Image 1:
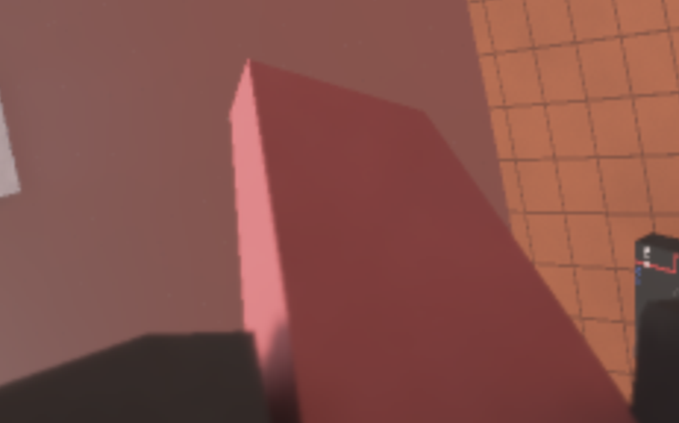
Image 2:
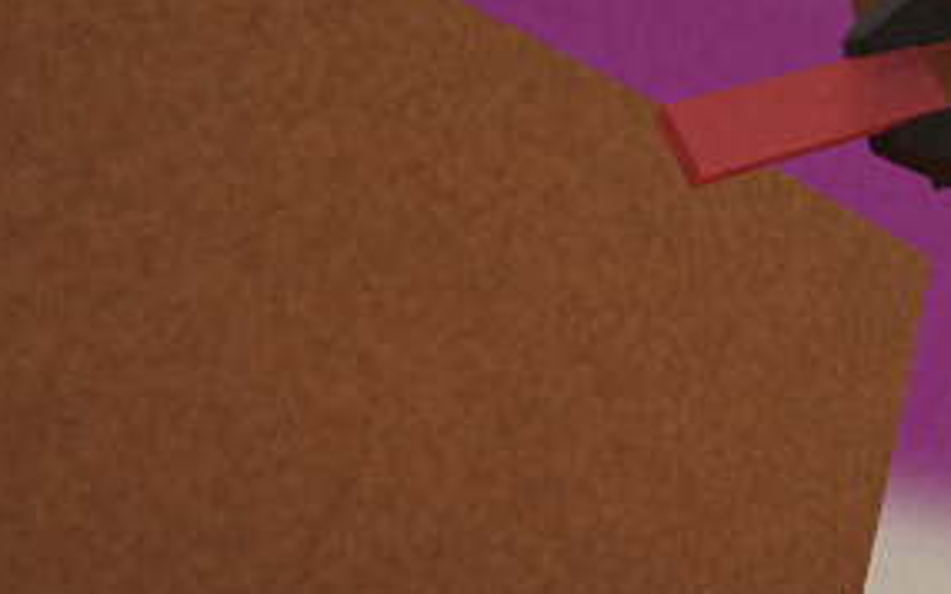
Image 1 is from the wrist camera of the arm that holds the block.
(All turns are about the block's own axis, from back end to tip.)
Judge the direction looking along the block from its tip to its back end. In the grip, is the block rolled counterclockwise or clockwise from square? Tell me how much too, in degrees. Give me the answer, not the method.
Counterclockwise, 19.2°
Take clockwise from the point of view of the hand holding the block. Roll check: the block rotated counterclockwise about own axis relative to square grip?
No
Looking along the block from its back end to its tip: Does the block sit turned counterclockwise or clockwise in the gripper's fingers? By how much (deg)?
Clockwise, 19.2°
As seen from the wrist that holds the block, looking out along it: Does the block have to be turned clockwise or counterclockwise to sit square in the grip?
Counterclockwise
